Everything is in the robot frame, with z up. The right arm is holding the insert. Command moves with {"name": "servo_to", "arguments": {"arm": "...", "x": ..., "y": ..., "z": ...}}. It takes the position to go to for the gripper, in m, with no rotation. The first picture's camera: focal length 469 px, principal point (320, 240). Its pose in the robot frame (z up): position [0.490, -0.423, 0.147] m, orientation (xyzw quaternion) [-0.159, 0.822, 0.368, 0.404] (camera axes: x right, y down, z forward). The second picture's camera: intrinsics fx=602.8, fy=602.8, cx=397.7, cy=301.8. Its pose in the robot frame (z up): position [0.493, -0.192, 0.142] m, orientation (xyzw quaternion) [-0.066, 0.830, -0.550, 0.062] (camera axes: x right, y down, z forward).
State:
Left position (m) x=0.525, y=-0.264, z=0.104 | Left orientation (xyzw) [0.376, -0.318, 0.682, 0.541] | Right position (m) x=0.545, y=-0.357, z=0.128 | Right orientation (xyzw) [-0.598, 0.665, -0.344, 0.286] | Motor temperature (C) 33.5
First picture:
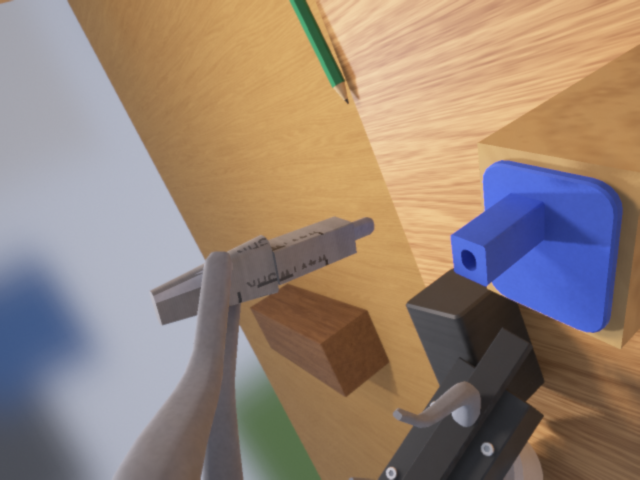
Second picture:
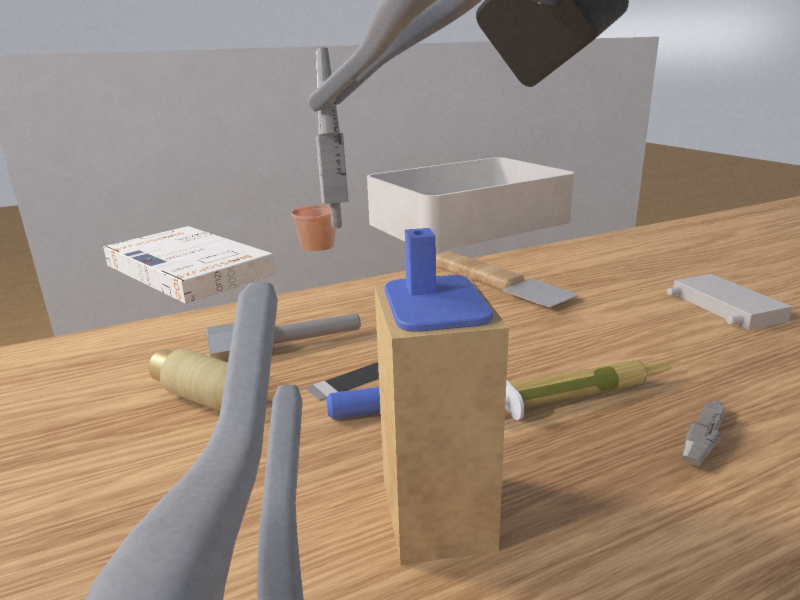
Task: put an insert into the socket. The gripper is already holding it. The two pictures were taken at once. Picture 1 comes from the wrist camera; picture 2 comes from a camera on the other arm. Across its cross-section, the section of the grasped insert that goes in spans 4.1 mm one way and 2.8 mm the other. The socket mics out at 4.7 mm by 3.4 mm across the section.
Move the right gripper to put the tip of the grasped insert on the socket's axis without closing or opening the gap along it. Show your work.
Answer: Now at x=0.545, y=-0.357, z=0.128
Move by x=-0.023, y=-0.006, z=0.000
x: 0.545 - 0.023 = 0.522
y: -0.357 - 0.006 = -0.363
z: 0.128 + 0.000 = 0.128
=> {"name": "servo_to", "arguments": {"arm": "right", "x": 0.522, "y": -0.363, "z": 0.128}}

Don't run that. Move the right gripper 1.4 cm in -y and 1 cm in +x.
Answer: {"name": "servo_to", "arguments": {"arm": "right", "x": 0.555, "y": -0.371, "z": 0.128}}
